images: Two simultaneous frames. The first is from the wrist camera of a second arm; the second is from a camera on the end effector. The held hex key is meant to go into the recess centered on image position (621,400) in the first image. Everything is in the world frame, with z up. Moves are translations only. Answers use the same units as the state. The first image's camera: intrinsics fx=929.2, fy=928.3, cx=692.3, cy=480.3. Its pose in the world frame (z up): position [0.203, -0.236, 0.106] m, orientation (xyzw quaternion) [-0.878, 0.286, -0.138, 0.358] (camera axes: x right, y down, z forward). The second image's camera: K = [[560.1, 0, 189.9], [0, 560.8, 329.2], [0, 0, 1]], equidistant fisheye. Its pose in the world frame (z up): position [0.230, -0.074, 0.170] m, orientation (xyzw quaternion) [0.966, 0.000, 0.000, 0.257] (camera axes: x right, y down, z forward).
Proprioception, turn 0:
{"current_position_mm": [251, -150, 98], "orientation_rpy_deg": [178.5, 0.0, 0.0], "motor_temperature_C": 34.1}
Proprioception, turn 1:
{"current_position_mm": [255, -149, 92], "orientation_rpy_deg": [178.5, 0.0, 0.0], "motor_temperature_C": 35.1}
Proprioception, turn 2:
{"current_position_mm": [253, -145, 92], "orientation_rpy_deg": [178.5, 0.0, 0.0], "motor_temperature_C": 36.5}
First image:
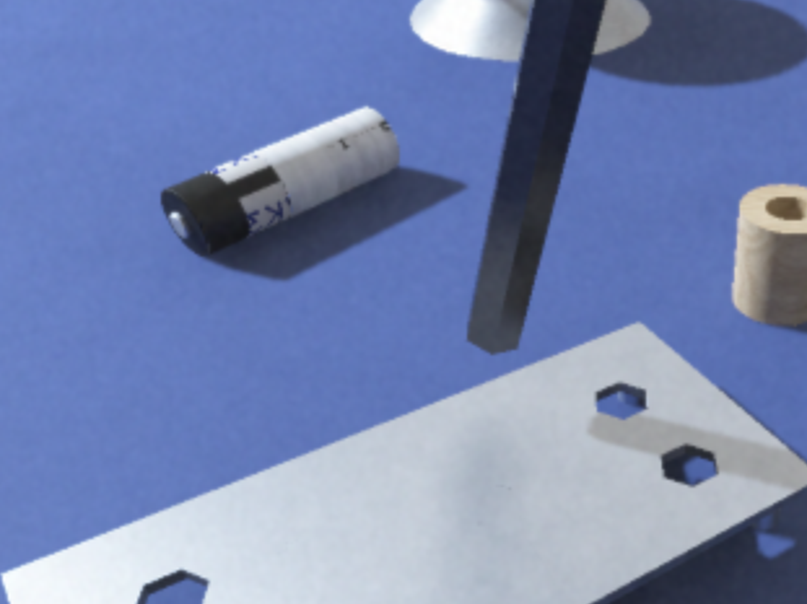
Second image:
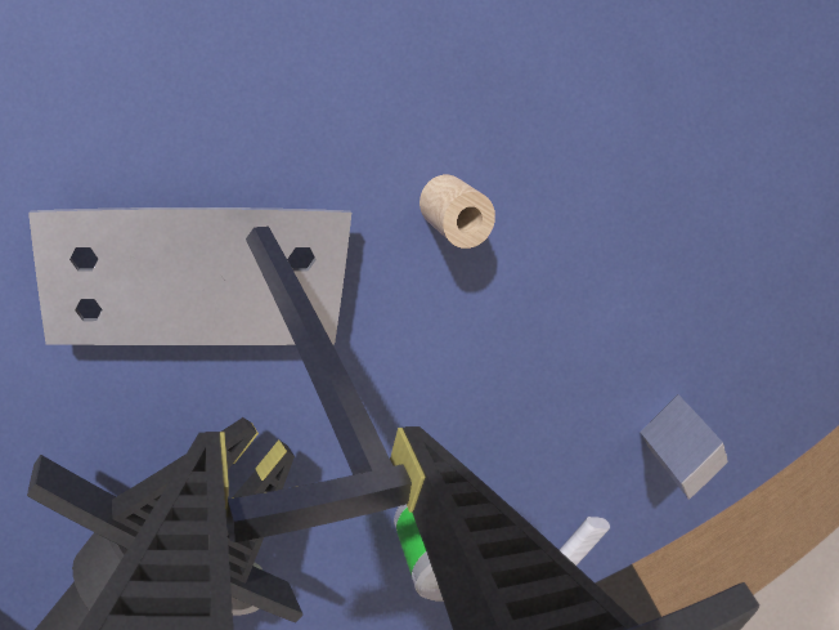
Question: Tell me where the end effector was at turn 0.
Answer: [251, -150, 98]
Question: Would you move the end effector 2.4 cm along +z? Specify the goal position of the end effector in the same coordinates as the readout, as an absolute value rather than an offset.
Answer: [253, -145, 116]
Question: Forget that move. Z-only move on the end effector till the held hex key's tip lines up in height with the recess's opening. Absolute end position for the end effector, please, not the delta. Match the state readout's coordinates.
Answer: [253, -145, 80]
